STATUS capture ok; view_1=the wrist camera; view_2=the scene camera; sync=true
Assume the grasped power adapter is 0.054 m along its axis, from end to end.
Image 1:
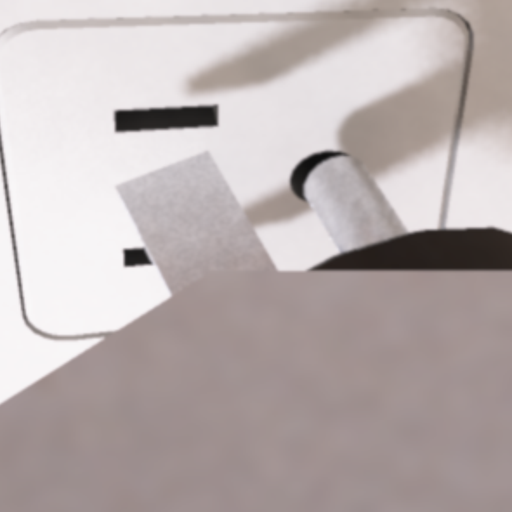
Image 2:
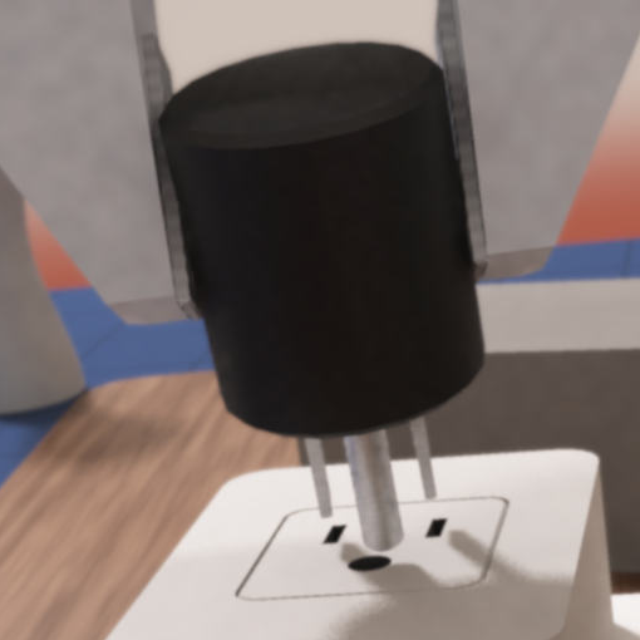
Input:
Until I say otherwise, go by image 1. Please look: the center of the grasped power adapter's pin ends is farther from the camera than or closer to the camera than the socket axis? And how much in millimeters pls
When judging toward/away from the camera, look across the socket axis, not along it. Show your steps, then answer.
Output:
Image 1: tip at (255, 208), socket at (243, 183)
Image 2: tip at (380, 518), socket at (378, 545)
Let g be the gap along the axis, d the offset away from image 1's camera, and s the offset to the right in image 1
s ≈ 0.3 mm
In image 1 it looks 1.8 mm out along the axis: 0.68 g + 0.74 d = 1.8
In image 2 it looks 3.2 mm out along the axis: 0.94 g - 0.33 s = 3.2
Solving: g = 3.5 mm, d = -0.8 mm
=> 0.8 mm closer
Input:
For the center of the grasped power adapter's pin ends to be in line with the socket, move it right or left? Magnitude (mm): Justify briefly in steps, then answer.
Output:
Tip at (255, 208), socket at (243, 183)
Gap along the axis ≈ 3.5 mm
Pushed straight in, it lands at (246, 175)
Its miss has a component of 4.9 px right
Scale that way ≈ 14.34 px/mm
Offset = 4.9 / 14.34 = 0.3 mm
=> 0.3 mm left
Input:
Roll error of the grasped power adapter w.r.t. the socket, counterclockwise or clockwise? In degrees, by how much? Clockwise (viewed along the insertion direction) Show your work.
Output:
Across its tip, its midline runs from (141, 253) to (362, 166)
Matched to the socket, that would run from (138, 234) to (363, 184)
So it's rolled about 13° counterclockwise
=> 13 degrees counterclockwise
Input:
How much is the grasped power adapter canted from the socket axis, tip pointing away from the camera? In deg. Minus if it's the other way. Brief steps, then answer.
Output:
If it were straight, the grasped power adapter would be seen about 44° from end-on
It's seen about 47° from end-on
Its back end leans 47 - 44 = 3° farther from the camera, so its tip points closer to the camera
=> -3
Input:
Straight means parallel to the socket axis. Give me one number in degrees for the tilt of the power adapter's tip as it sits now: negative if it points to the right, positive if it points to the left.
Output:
+11°
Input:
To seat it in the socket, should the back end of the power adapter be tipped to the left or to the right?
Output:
left
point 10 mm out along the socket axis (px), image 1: (269, 281)
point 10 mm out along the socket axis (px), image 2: (367, 466)
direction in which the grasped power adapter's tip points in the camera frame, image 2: [0.14, 0.86, 0.49]
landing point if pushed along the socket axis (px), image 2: (384, 545)
